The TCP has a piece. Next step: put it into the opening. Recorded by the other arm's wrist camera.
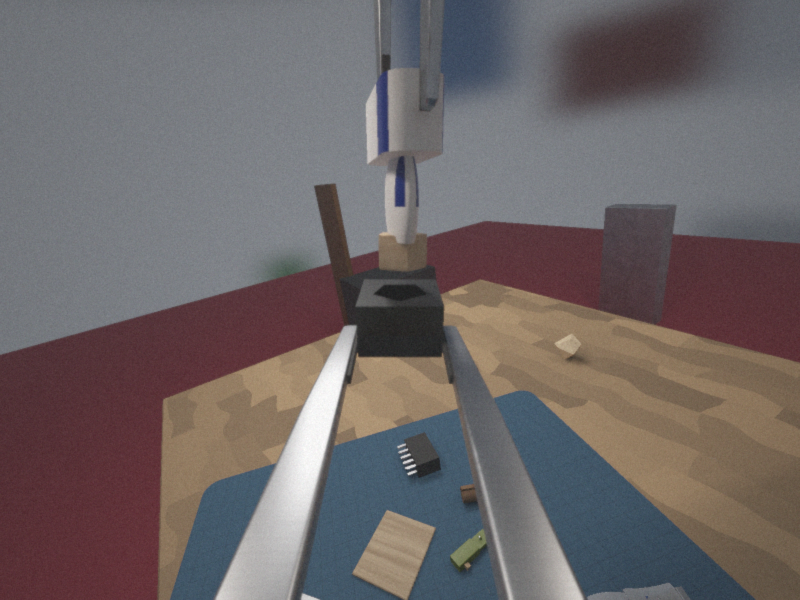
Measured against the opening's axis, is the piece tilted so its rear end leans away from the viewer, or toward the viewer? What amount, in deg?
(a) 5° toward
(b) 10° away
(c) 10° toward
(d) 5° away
d
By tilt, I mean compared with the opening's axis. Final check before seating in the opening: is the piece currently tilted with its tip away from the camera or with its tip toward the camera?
It is tilted with its tip 5° toward the camera.
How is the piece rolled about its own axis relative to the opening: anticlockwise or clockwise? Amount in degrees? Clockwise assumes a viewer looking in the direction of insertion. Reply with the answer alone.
anticlockwise, 13°
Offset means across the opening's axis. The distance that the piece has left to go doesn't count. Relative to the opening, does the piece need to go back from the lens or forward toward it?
Forward toward the lens, 7 mm.
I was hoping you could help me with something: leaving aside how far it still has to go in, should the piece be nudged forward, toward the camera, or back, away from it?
forward
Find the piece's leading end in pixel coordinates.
(401, 267)
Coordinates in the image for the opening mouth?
(400, 291)
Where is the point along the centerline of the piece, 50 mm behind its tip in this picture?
(400, 152)
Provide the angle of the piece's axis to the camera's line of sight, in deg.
80°
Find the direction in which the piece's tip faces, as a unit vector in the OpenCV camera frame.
[0.01, 0.96, 0.27]
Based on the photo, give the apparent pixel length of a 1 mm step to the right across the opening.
2.2
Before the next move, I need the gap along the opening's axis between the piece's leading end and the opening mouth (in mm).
10 mm
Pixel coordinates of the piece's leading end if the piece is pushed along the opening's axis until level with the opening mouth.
(401, 286)
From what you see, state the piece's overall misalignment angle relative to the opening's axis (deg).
5°
